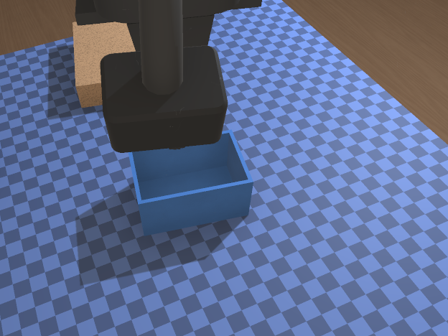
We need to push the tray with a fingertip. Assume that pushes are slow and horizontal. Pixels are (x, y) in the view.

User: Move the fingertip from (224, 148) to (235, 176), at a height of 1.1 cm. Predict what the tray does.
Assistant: It slides, and turns clockwise by about 20° (seen from above).
